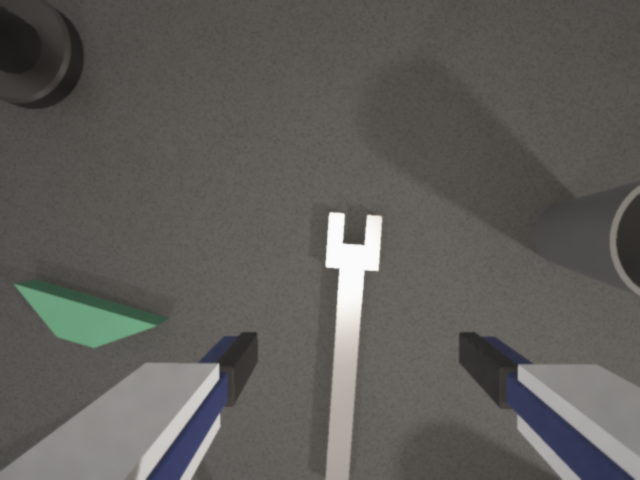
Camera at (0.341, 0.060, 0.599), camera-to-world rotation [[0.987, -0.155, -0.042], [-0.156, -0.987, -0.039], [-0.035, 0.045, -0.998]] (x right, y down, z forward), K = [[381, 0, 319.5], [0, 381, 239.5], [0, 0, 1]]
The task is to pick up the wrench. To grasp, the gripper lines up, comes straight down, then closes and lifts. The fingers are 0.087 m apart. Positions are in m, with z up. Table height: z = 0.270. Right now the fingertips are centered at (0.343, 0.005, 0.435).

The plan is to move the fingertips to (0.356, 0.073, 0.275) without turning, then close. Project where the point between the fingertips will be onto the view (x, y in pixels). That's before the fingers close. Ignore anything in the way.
(347, 205)

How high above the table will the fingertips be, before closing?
0.005 m

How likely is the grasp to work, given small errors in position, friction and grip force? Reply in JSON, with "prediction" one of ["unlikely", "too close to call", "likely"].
{"prediction": "unlikely"}

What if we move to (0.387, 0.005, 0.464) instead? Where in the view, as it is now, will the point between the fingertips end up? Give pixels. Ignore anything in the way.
(485, 356)

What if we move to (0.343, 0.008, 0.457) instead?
(359, 359)
